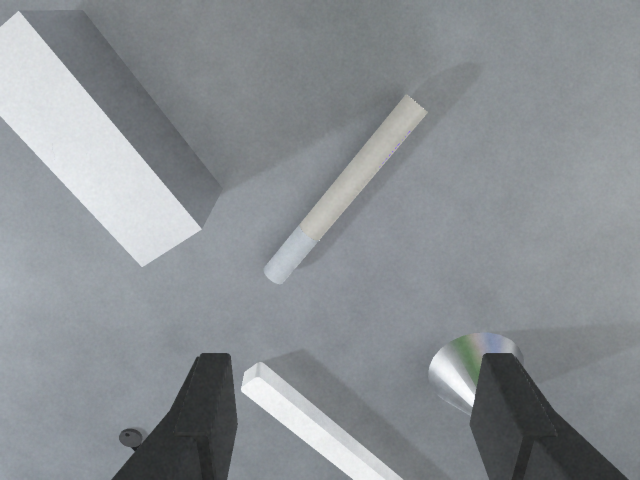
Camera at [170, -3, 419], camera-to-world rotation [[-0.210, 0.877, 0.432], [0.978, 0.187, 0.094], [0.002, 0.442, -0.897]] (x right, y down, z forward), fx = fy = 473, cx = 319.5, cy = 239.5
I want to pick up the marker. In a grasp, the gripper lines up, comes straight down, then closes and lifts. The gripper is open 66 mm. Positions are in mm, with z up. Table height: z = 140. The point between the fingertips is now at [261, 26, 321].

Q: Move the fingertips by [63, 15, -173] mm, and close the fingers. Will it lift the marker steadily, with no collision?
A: No.
